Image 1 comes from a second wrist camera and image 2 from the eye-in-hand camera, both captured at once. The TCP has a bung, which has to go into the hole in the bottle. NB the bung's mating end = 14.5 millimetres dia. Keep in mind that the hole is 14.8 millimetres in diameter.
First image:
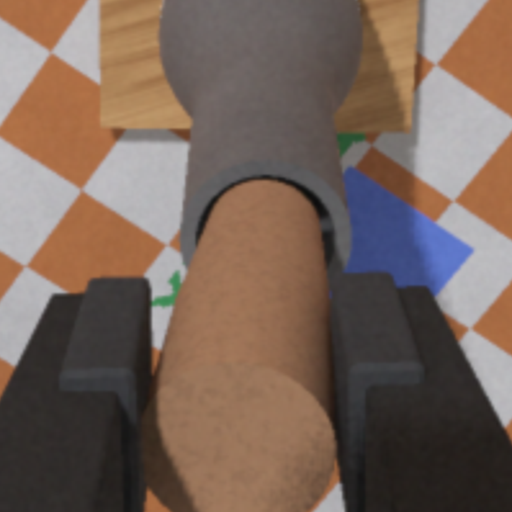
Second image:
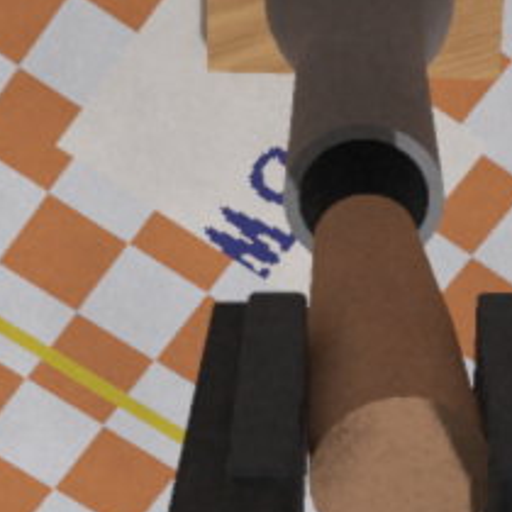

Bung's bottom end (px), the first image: (264, 232)
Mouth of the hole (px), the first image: (265, 240)
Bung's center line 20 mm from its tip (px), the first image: (252, 325)
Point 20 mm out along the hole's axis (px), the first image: (267, 330)
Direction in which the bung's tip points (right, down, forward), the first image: [0.05, -0.34, 0.94]
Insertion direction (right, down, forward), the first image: [-0.02, -0.34, 0.94]
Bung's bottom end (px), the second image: (365, 242)
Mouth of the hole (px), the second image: (363, 199)
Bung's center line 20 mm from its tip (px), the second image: (381, 342)
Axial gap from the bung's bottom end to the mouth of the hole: 4.5 mm
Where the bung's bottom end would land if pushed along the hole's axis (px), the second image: (365, 222)
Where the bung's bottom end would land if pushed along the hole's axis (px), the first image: (263, 214)
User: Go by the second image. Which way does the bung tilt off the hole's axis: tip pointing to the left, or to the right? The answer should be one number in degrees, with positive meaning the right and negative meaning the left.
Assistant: -4
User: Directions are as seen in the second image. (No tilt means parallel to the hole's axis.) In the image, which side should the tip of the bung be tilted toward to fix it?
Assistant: Right
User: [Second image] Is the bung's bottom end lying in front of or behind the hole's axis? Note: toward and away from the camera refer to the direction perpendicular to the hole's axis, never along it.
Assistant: Behind
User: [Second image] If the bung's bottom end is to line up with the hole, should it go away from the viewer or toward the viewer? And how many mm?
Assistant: 3.0 mm toward
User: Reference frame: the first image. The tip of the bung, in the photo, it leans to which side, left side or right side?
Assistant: right
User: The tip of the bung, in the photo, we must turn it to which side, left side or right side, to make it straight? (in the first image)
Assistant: left
